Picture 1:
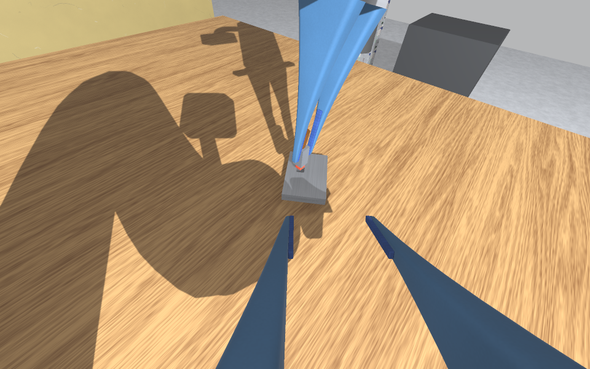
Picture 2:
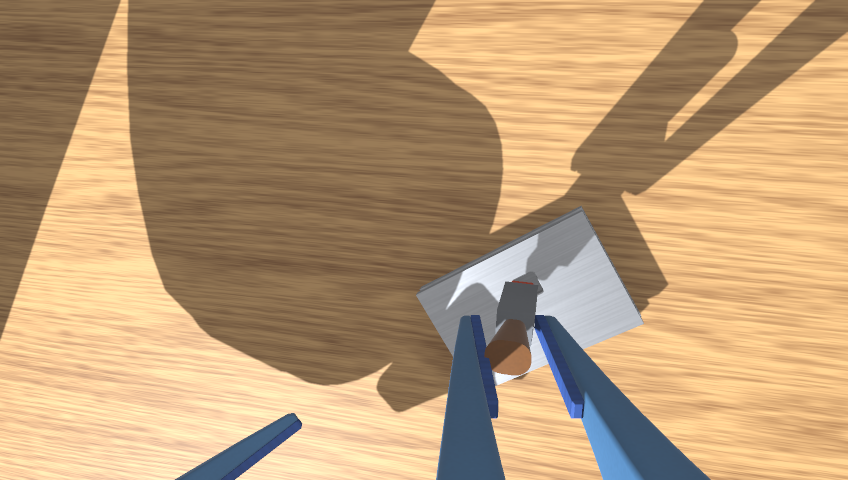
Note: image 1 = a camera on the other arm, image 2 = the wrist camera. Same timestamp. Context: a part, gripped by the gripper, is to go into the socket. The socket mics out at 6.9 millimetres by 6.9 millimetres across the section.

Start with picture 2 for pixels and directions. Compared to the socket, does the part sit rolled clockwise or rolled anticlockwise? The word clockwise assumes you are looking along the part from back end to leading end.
clockwise
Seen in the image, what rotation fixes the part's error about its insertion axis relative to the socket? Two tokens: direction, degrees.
anticlockwise 33.4
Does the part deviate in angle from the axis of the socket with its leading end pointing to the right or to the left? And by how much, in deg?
1.0° right
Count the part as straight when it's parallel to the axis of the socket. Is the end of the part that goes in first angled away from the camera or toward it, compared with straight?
toward
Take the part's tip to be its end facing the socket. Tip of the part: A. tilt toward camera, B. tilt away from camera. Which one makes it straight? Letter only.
B
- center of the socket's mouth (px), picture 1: x=300, y=169
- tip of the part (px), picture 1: x=299, y=167
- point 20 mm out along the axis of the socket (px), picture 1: x=302, y=152
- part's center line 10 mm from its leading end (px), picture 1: x=300, y=158
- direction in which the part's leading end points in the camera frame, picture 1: [-0.06, 0.64, 0.77]
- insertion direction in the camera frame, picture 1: [-0.05, 0.67, 0.74]
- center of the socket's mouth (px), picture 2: x=527, y=286
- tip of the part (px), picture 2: x=521, y=291
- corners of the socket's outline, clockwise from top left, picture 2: x=511, y=281, x=532, y=271, x=544, y=291, x=523, y=301
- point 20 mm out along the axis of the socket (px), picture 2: x=524, y=312
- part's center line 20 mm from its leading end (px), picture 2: x=515, y=321
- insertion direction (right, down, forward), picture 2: [0.22, -0.26, 0.94]
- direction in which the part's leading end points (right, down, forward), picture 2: [0.24, -0.29, 0.93]
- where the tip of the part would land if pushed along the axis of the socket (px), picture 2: x=522, y=286
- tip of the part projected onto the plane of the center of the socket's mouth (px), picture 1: x=299, y=170
